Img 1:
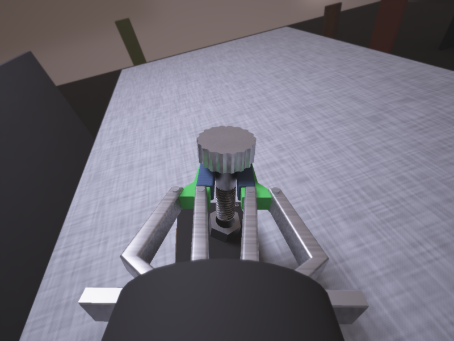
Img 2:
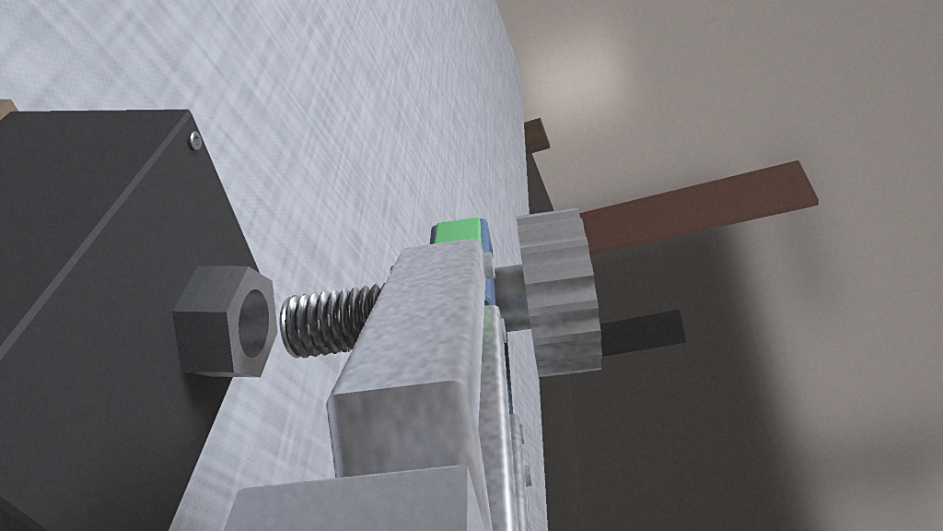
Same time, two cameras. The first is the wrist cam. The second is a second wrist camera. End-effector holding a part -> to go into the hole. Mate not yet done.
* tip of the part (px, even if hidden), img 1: (225, 214)
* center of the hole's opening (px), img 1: (225, 219)
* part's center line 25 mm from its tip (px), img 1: (225, 192)
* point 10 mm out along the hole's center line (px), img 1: (226, 213)
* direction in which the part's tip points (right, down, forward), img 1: [-0.01, 0.80, 0.59]
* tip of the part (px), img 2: (292, 327)
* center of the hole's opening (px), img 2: (254, 323)
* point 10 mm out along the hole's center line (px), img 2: (292, 324)
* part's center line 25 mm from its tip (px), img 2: (390, 314)
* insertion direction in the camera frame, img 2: [-1.00, -0.01, 0.08]
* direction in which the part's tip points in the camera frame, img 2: [-0.99, 0.14, 0.10]
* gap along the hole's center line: 11.1 mm
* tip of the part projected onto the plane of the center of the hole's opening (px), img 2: (249, 326)
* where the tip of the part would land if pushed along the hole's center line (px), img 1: (223, 222)
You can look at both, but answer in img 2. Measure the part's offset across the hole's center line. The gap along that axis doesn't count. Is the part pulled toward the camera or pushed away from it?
pulled
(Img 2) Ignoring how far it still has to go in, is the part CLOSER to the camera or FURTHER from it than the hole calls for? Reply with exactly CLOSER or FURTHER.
CLOSER
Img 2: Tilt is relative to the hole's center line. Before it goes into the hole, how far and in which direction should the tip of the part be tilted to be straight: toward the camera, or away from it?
2° toward the camera
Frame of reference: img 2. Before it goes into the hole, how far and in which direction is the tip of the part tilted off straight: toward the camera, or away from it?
2° away from the camera
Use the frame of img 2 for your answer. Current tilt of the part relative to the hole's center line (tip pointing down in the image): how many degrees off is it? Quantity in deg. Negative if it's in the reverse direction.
8
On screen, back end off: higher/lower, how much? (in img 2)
Higher, 8°
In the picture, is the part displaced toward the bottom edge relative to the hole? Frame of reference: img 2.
Yes
